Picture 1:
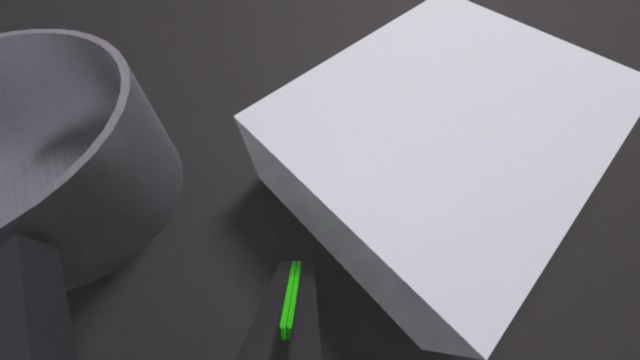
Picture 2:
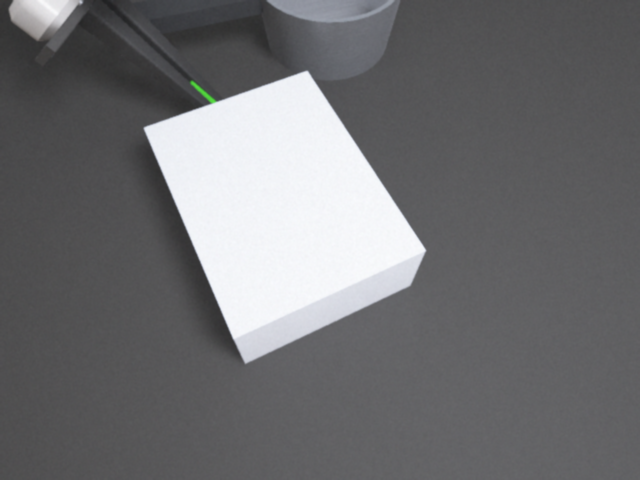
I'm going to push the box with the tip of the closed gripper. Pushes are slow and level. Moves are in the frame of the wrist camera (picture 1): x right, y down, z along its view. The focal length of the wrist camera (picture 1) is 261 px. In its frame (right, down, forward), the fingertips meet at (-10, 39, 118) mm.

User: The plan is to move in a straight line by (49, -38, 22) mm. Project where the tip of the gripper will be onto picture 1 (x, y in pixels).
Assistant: (391, 181)

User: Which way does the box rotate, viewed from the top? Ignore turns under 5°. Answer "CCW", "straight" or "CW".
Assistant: straight

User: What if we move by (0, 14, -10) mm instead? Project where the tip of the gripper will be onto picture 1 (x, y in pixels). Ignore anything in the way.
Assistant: (295, 306)
